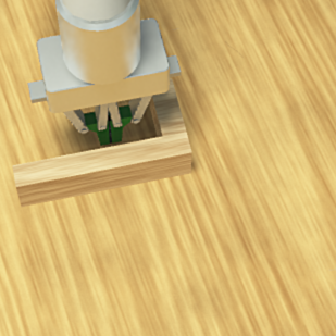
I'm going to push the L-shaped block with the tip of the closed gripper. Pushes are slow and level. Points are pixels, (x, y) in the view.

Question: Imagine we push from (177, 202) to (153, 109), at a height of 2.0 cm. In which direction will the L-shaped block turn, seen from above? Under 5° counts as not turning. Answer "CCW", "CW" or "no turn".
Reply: CCW
